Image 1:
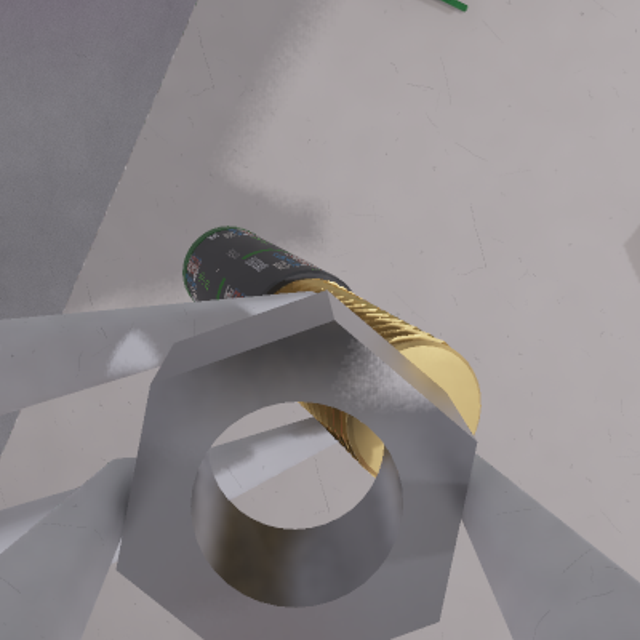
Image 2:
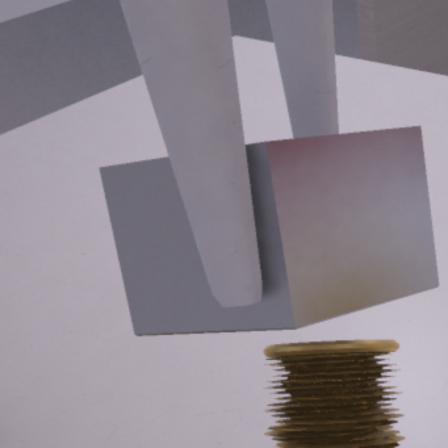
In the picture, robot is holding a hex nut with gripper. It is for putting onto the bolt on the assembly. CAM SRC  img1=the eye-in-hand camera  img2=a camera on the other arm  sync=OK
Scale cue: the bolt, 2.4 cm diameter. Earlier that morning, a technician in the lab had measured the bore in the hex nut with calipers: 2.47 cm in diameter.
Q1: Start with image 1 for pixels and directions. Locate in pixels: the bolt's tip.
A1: (418, 414)
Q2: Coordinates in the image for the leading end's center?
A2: (296, 443)
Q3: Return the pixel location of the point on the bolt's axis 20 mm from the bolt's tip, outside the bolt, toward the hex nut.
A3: (483, 463)
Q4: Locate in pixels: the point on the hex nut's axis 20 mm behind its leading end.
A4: (297, 504)
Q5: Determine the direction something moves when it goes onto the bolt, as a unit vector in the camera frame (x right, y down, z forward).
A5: [-0.35, -0.10, 0.93]
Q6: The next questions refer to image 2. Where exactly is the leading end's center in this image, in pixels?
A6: (288, 296)
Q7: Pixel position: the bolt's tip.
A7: (331, 343)
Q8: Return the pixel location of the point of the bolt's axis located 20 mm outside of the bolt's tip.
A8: (326, 227)
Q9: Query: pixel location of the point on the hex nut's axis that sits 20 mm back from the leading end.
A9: (264, 152)
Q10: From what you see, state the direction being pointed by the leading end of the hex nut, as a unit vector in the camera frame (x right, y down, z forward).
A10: [0.13, 0.97, 0.21]
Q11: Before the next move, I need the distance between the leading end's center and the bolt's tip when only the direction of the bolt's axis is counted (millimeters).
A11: 6 mm
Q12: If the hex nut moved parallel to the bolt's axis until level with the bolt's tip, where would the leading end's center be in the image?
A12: (289, 339)
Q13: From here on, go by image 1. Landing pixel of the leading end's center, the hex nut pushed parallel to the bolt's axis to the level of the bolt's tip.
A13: (283, 429)
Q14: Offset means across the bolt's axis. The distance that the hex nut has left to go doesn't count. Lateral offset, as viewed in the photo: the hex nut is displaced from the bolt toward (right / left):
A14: Left
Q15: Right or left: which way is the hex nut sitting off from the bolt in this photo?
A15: left
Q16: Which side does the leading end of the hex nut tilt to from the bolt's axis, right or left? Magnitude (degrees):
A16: right, 17 degrees
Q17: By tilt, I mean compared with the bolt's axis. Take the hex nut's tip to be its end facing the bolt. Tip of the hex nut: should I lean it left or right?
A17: Left.
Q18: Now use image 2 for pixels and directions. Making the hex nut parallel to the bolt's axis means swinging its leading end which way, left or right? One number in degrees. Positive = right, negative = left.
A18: -6
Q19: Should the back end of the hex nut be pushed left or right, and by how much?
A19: Right, 6°
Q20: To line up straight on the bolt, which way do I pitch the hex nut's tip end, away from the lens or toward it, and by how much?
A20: Toward the lens, 16°
